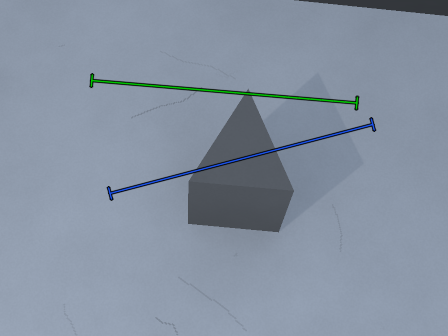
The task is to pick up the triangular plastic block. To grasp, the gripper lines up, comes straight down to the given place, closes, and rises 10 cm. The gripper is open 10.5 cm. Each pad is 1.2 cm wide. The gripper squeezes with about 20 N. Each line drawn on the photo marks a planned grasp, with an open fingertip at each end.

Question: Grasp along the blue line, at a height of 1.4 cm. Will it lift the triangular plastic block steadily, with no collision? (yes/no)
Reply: yes
